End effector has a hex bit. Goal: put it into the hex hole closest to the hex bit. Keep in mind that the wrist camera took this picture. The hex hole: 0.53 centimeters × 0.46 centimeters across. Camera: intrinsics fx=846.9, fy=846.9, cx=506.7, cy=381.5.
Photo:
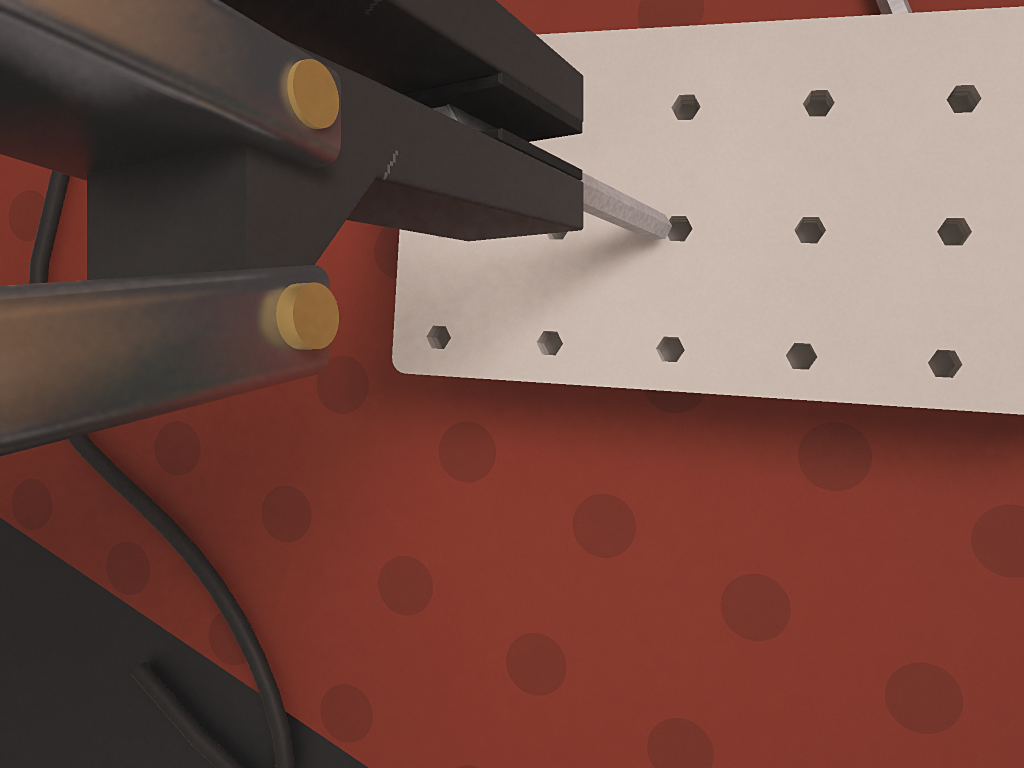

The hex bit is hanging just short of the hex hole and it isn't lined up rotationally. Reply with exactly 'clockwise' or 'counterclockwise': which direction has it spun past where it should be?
counterclockwise
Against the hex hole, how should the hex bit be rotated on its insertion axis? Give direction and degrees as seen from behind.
Clockwise 4°
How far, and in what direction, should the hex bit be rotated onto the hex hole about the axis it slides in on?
4 degrees clockwise
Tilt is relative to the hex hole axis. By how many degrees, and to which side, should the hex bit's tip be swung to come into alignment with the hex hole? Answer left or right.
13 degrees, left
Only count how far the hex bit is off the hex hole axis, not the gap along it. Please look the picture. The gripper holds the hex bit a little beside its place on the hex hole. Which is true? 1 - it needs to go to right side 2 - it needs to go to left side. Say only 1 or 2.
1
